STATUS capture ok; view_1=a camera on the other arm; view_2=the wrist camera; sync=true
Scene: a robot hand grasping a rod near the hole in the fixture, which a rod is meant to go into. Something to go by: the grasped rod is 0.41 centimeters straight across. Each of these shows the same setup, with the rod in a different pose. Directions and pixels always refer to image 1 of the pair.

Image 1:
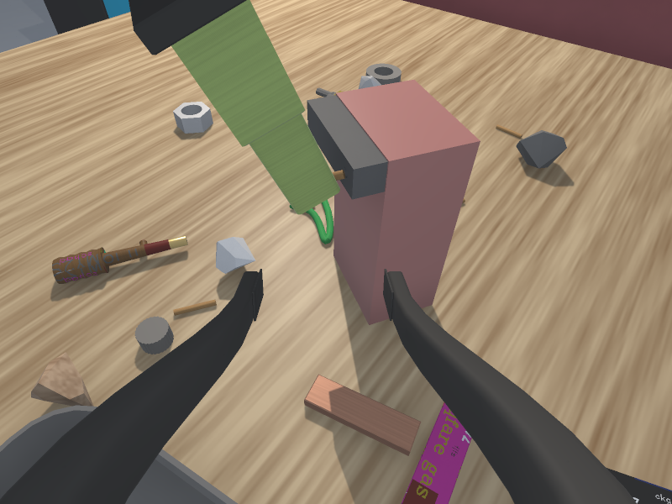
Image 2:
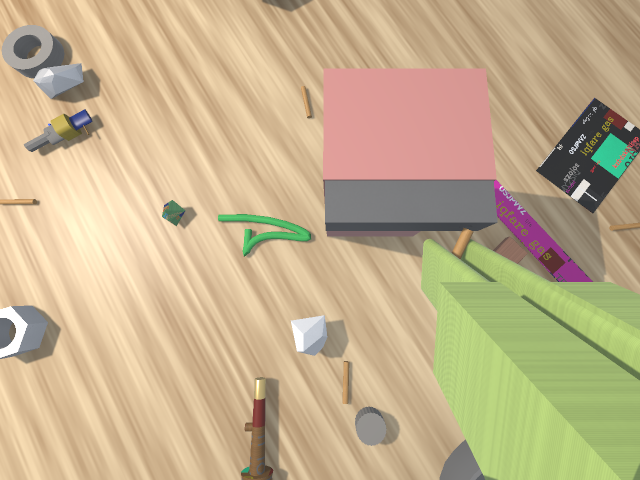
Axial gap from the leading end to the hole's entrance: 1.2 mm

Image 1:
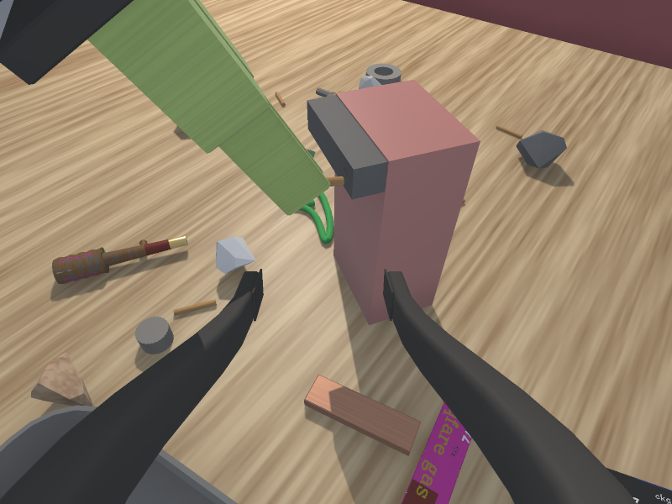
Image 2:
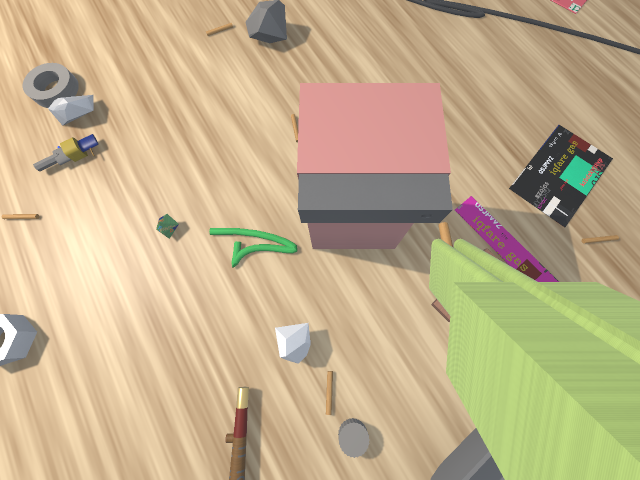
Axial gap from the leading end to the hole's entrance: 4.3 mm

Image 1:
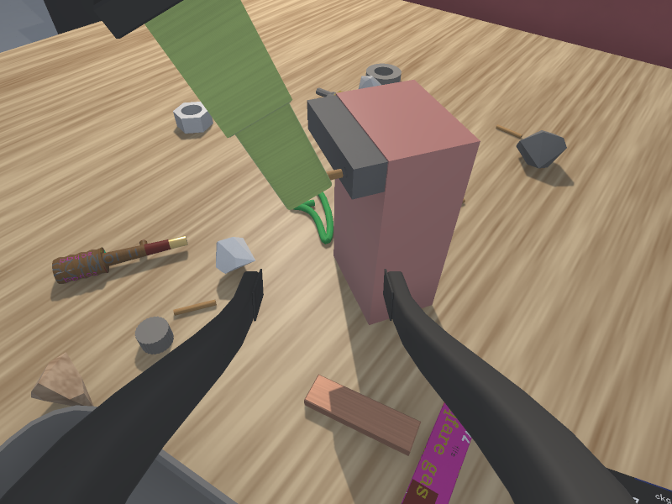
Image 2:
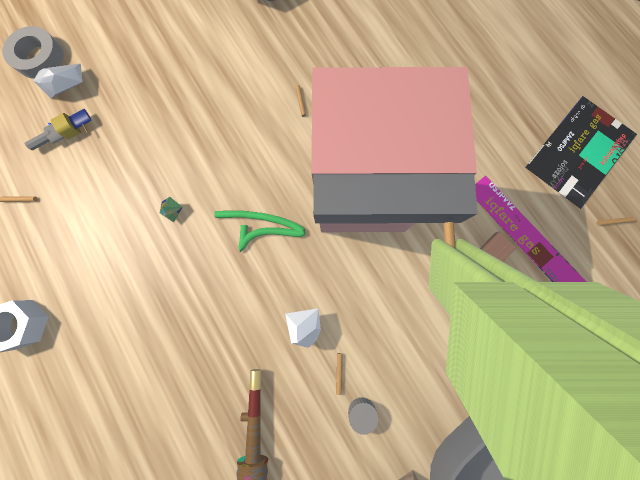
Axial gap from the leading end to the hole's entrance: 2.1 mm

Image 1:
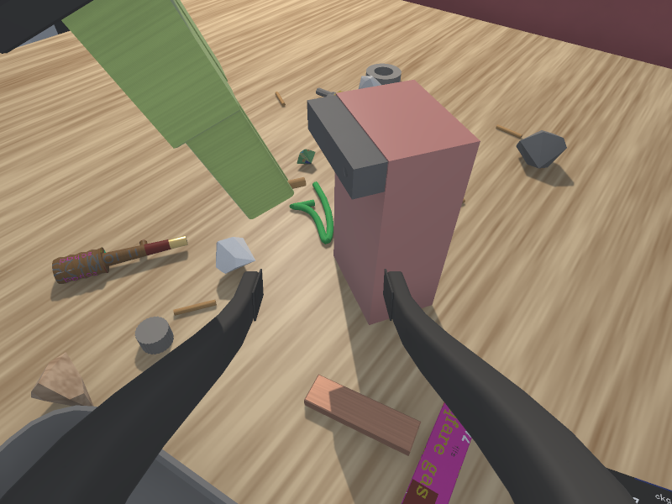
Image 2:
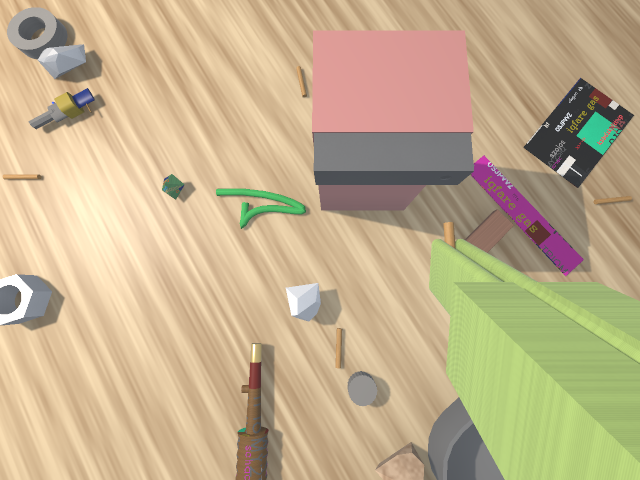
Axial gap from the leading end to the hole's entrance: 19.9 mm

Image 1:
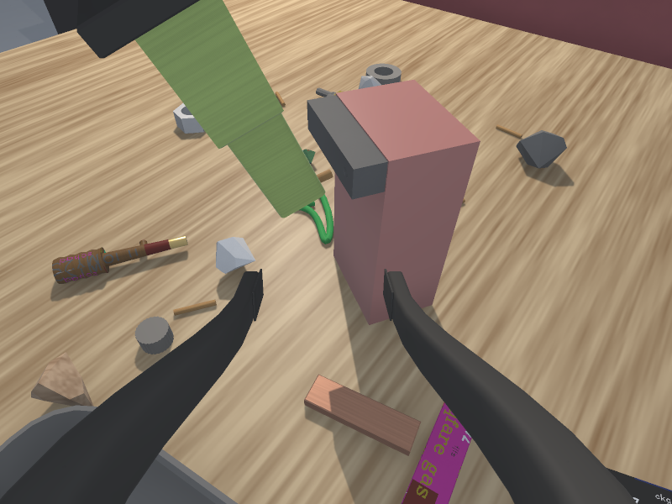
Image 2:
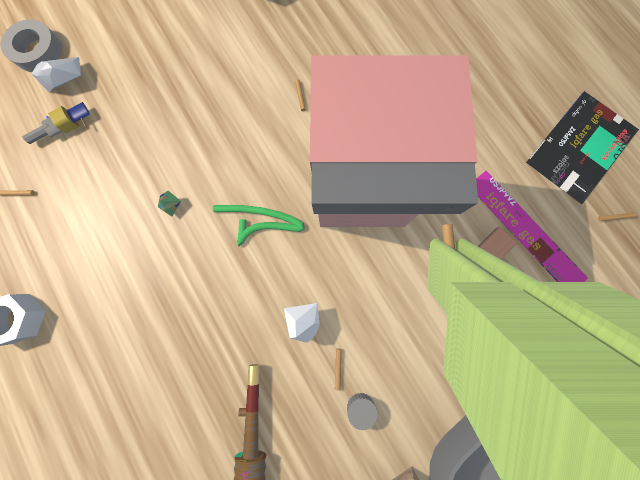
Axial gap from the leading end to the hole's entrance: 6.9 mm
